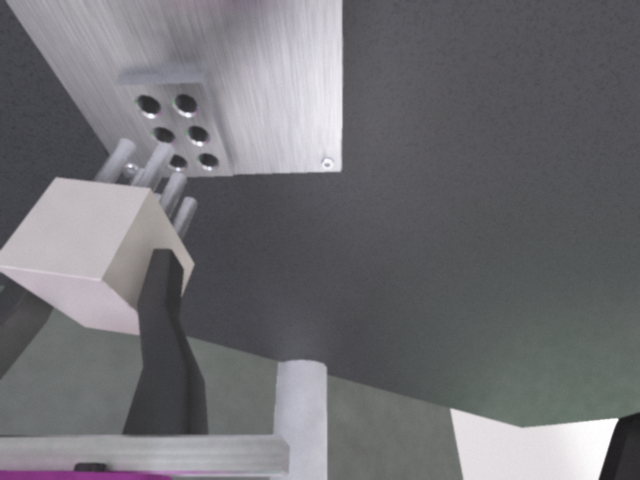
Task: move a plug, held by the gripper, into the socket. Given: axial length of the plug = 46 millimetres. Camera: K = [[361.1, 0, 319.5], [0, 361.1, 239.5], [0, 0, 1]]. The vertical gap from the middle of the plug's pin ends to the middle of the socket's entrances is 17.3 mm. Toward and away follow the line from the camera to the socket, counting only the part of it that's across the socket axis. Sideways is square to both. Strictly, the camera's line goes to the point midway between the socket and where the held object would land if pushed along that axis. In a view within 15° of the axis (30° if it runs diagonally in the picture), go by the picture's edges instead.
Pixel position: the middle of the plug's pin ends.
(162, 175)
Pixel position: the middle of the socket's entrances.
(180, 136)
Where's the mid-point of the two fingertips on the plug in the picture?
(110, 259)
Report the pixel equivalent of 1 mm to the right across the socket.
3.2
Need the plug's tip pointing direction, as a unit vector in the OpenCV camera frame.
[0.15, -0.82, 0.55]
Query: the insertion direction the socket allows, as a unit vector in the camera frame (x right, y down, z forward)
[0.00, -0.82, 0.57]
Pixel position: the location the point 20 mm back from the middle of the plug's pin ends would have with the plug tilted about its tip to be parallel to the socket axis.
(145, 225)
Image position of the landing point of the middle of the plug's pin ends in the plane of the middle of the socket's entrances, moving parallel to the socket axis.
(174, 139)
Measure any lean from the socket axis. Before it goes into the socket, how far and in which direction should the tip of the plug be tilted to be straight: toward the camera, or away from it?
5.0° away from the camera
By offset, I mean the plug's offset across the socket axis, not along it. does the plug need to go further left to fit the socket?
no
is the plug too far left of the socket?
yes
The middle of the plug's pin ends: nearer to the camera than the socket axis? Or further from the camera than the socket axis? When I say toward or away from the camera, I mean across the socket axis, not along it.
Further
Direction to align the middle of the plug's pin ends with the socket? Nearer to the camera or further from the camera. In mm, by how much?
3 mm nearer
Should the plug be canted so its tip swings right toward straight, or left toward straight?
Left
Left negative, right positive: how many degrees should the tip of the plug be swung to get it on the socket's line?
-6.8°
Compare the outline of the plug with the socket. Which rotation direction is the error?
Clockwise
